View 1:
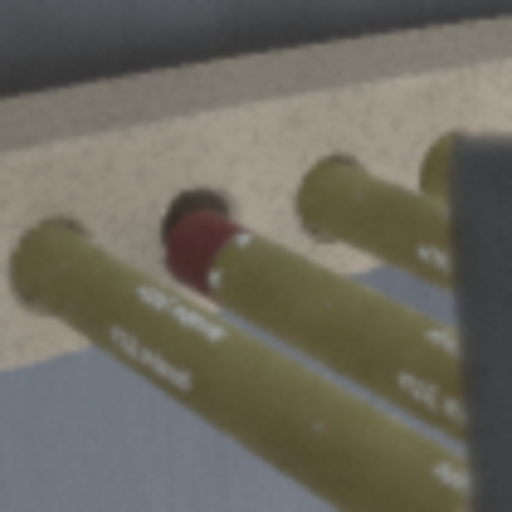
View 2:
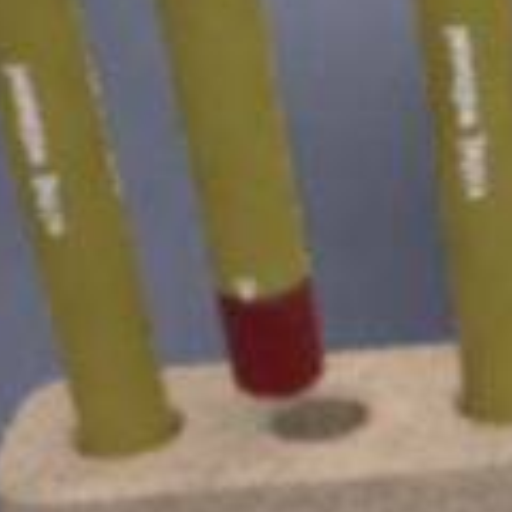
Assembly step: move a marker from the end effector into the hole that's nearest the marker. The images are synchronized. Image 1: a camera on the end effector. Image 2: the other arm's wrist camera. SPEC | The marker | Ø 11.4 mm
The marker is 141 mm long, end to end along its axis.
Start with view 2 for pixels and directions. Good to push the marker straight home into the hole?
Not yet. Move the marker 3.8 mm to the right. Then slide it straight in.
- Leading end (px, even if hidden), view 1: [195, 247]
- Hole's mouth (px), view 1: [200, 230]
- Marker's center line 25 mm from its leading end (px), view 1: [289, 297]
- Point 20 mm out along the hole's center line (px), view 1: [272, 267]
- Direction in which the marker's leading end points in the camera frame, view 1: [-0.70, -0.34, 0.63]
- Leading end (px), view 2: [280, 381]
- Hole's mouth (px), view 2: [318, 412]
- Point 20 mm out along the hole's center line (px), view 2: [291, 265]
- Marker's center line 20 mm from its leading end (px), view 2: [252, 229]
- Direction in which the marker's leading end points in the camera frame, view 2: [0.07, 0.81, 0.58]
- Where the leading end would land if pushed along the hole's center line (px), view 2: [287, 416]
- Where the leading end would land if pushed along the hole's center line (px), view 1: [178, 238]
